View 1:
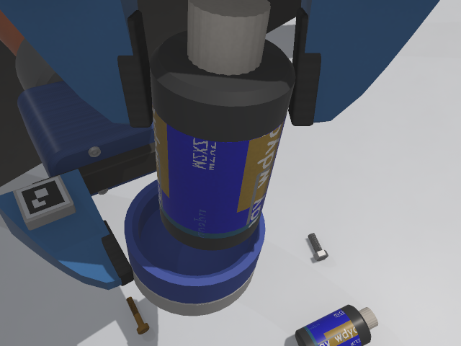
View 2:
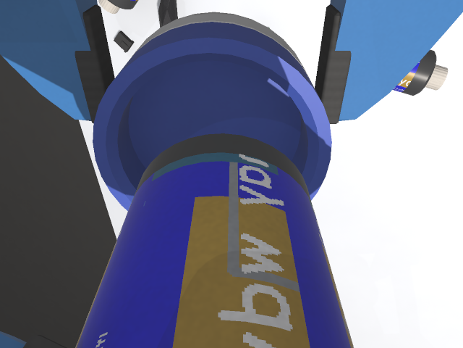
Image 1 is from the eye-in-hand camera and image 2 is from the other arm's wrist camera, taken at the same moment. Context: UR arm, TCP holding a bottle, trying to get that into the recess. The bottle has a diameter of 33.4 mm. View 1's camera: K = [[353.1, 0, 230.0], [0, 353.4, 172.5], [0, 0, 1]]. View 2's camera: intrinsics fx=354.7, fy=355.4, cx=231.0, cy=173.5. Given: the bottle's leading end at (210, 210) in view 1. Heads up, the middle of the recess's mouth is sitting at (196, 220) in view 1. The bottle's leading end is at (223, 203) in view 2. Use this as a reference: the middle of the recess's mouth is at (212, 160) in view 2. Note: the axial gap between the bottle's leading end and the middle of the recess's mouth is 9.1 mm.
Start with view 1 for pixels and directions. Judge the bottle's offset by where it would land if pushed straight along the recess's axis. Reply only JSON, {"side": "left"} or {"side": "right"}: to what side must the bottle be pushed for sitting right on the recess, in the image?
{"side": "left"}

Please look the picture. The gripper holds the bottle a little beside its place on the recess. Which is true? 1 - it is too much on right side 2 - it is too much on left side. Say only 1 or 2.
1
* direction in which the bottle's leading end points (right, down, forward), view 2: [0.01, -0.56, 0.83]

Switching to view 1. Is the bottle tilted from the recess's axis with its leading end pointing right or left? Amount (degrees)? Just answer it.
1° right

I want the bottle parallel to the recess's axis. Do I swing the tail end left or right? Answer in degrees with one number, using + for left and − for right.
-1

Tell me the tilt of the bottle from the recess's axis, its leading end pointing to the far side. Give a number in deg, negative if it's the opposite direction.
0
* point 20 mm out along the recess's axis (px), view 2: (207, 224)

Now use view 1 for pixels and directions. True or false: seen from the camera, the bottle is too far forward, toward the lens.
True

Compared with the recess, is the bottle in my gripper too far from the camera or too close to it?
It's too close to the camera.
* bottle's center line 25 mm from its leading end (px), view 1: (215, 156)
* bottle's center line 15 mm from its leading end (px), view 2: (220, 261)
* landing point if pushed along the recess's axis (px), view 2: (223, 177)
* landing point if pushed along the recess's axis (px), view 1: (208, 226)

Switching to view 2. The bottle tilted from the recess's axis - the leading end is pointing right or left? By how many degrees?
0°
